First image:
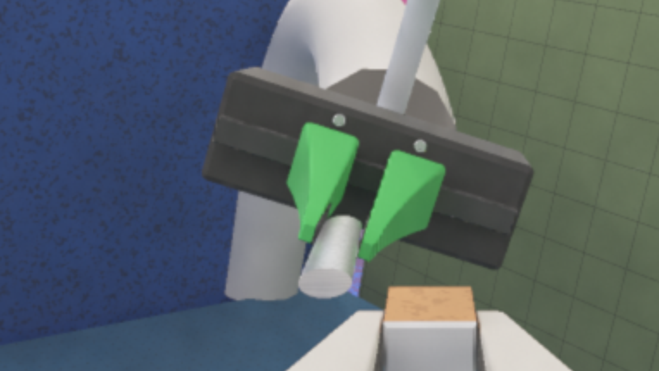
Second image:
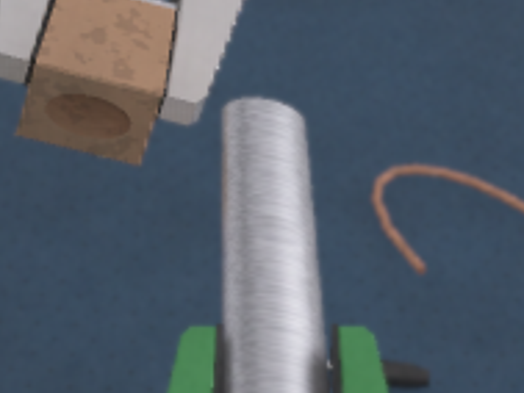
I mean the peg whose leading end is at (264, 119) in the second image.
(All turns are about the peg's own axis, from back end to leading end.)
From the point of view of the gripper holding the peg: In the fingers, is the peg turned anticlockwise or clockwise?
clockwise
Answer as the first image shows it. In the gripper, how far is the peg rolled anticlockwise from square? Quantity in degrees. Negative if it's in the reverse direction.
19.5
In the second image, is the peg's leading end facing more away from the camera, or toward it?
away
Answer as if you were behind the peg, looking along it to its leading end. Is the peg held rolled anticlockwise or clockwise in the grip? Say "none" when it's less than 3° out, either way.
clockwise
